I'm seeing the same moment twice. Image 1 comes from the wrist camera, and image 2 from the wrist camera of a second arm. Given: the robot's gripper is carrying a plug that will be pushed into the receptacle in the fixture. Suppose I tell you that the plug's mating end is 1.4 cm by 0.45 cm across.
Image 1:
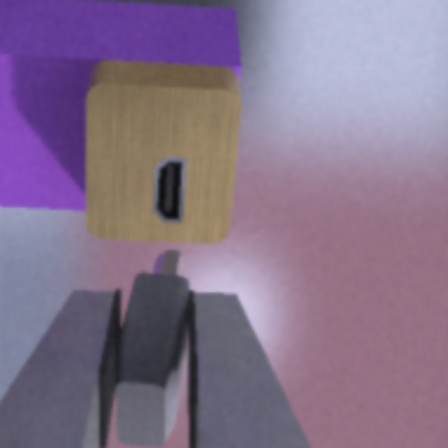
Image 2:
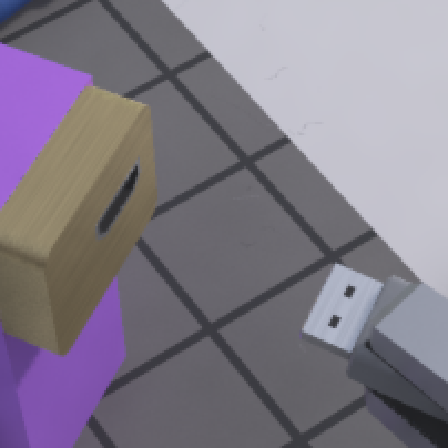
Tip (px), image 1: (168, 281)
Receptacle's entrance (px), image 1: (169, 190)
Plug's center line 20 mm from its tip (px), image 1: (153, 351)
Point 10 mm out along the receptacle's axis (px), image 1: (168, 216)
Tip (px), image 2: (316, 302)
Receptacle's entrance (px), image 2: (118, 202)
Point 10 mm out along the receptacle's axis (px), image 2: (170, 222)
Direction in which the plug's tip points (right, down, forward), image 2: [-0.90, -0.39, 0.19]
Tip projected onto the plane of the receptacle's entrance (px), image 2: (106, 221)
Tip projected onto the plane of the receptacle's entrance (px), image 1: (170, 171)
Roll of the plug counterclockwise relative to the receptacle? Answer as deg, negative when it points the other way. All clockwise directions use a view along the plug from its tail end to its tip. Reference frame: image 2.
+2
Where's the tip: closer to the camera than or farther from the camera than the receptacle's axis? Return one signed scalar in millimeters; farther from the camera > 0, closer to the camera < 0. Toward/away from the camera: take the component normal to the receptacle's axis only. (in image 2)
-3
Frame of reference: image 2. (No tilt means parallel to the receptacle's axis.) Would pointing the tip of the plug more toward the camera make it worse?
Yes
